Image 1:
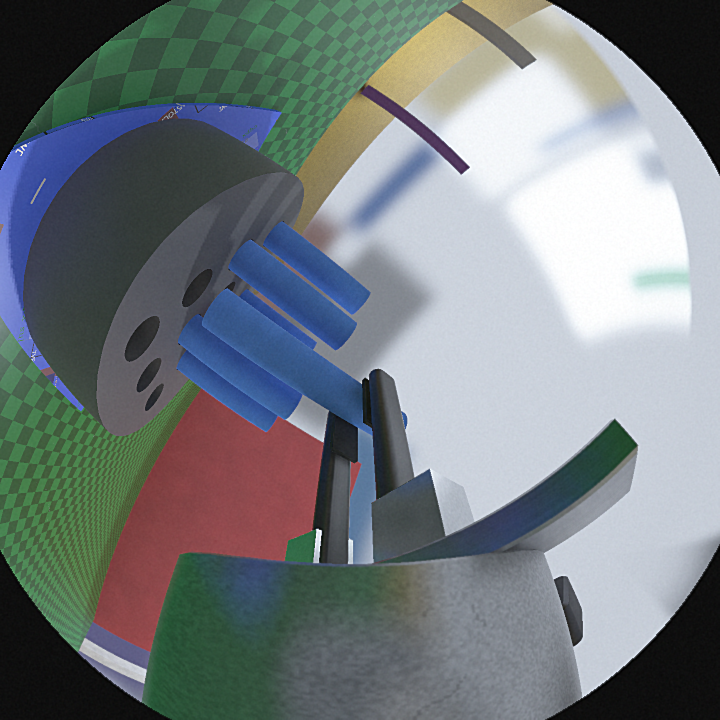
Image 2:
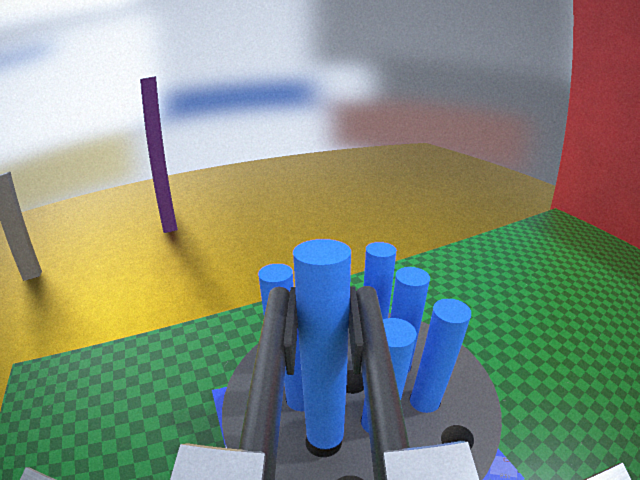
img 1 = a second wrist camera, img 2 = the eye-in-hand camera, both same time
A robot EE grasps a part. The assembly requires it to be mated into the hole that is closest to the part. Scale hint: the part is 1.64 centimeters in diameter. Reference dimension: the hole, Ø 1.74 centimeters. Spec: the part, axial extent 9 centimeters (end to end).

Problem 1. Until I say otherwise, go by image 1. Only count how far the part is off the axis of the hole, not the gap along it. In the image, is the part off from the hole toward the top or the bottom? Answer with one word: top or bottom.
bottom
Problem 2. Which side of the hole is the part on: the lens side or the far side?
the lens side
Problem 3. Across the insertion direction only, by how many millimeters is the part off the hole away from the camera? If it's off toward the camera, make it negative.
-1.0 mm
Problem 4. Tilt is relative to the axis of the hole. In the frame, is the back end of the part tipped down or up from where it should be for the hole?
up
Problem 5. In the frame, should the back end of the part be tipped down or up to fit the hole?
down
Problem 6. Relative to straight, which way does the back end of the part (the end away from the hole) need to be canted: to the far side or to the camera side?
Camera side
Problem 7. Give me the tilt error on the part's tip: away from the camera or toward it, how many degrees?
Toward the camera, 2°
